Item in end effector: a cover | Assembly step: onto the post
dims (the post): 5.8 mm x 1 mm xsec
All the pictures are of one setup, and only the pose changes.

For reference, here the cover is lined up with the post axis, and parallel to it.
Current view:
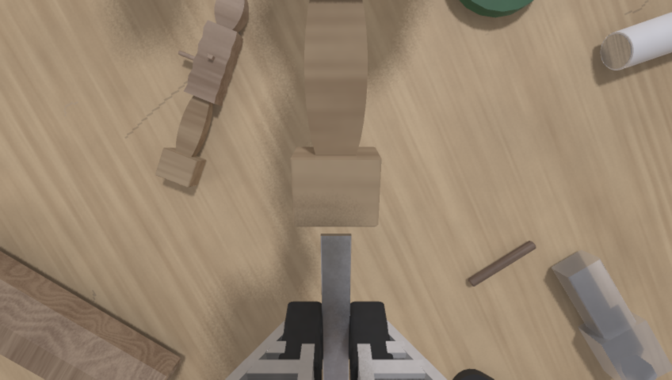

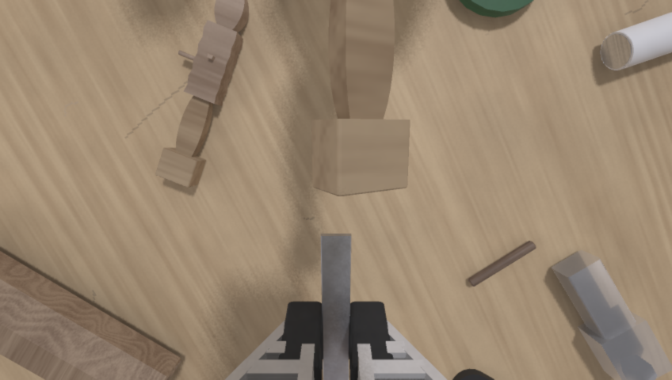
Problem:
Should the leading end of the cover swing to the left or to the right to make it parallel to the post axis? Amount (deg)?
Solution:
Left, 0.5°

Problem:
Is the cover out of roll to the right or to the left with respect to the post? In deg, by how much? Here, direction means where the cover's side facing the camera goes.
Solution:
Right, 30.4°

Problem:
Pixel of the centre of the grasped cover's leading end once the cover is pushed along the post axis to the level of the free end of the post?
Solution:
[358, 234]

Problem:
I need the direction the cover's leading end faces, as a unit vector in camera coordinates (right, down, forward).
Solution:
[0.00, 0.98, 0.19]

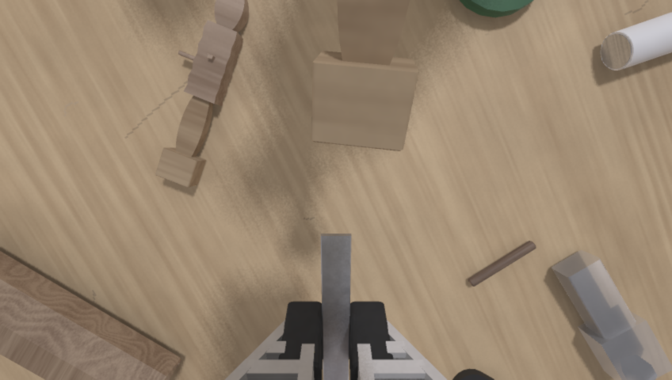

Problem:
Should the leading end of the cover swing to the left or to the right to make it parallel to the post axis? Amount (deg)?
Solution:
Right, 4.2°

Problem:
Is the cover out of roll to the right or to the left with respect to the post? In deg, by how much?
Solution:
Left, 6.0°

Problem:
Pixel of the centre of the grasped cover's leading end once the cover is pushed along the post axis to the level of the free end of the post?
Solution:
[355, 234]

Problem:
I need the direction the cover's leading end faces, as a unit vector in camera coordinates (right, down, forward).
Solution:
[-0.07, 0.83, 0.55]

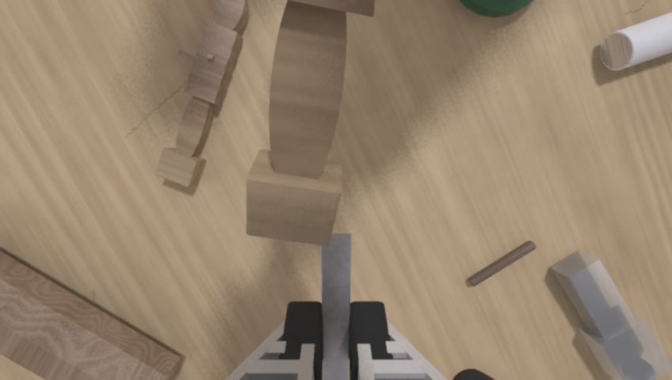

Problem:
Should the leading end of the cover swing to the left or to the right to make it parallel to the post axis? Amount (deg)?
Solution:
Right, 8.6°

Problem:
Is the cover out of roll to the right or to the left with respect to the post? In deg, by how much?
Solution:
0.0°

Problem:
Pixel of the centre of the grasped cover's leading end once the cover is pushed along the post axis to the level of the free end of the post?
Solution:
[292, 235]

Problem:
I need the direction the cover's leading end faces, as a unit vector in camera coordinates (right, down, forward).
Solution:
[-0.17, 0.80, 0.57]

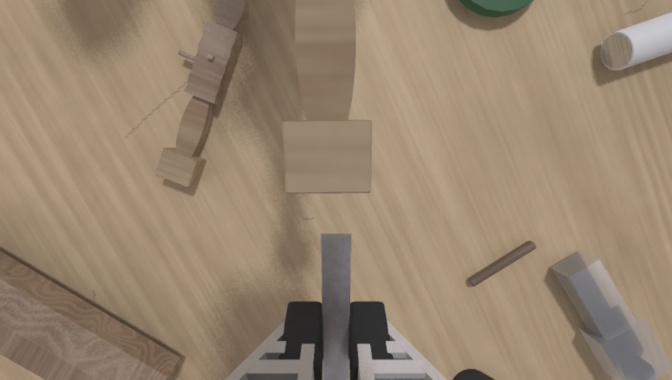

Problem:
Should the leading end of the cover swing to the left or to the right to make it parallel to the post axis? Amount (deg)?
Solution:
Left, 0.8°

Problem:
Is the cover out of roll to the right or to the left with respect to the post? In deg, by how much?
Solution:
Left, 1.1°

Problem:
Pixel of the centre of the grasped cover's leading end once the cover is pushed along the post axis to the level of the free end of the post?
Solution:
[329, 232]

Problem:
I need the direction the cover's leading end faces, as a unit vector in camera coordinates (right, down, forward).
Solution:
[0.01, 0.97, 0.23]

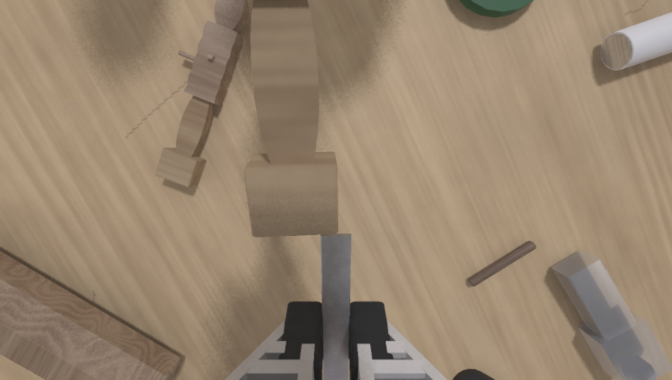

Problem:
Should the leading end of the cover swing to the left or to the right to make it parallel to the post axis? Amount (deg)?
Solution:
Left, 0.9°

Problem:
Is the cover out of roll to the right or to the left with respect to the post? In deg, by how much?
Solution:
Right, 3.1°

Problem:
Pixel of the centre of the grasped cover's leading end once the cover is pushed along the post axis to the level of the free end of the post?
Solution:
[297, 237]

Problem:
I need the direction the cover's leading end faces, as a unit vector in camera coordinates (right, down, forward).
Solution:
[0.01, 0.92, 0.38]

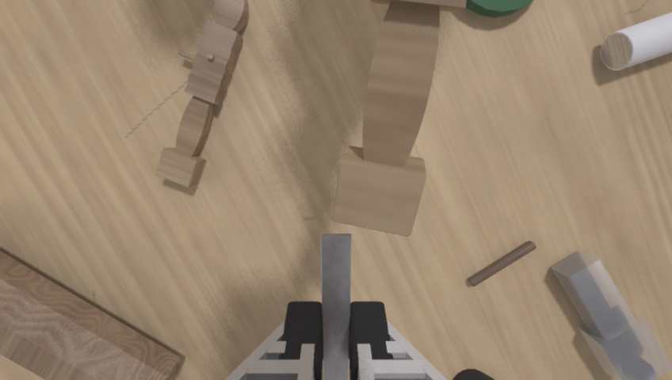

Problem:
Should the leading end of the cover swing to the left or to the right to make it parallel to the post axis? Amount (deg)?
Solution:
Right, 7.0°

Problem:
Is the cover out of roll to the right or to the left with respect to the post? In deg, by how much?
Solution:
Left, 11.1°

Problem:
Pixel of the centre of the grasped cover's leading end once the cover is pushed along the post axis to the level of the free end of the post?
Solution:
[372, 227]

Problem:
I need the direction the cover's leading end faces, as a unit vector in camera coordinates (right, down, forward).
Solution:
[-0.11, 0.89, 0.45]

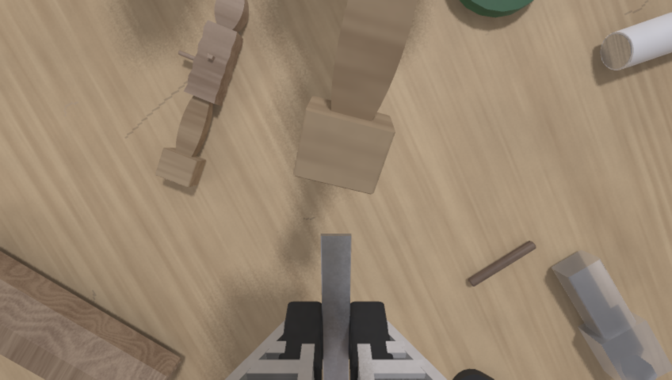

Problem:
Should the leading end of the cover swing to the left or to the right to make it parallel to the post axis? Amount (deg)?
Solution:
Right, 13.7°

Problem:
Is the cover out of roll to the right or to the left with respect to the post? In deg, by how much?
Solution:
Left, 1.8°

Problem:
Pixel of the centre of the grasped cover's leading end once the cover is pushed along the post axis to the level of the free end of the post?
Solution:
[334, 226]

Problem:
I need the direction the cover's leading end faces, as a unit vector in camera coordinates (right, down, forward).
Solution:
[-0.24, 0.84, 0.49]
